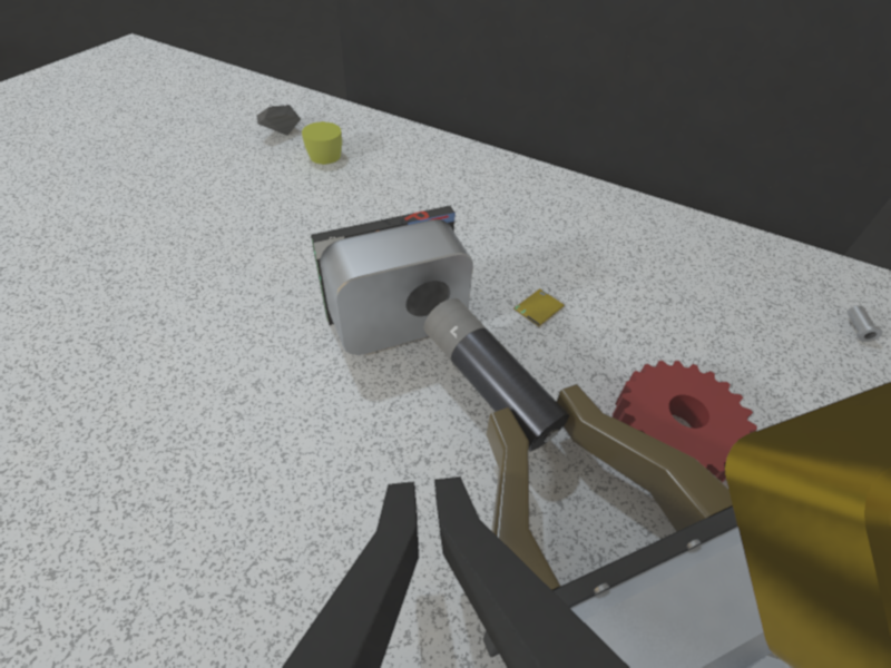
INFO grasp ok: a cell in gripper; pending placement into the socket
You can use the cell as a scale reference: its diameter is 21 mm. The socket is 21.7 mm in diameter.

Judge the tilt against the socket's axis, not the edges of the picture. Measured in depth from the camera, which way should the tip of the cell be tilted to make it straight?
Away from the camera
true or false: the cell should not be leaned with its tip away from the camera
false
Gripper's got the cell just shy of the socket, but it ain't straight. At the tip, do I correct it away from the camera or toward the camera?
Away
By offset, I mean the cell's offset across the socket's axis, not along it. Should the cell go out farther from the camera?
No
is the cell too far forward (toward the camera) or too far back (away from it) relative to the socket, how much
too far back, 4 mm
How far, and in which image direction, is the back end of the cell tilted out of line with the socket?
12° to the right
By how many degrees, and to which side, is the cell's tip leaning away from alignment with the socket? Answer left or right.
12 degrees, left
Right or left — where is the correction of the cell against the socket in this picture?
Left
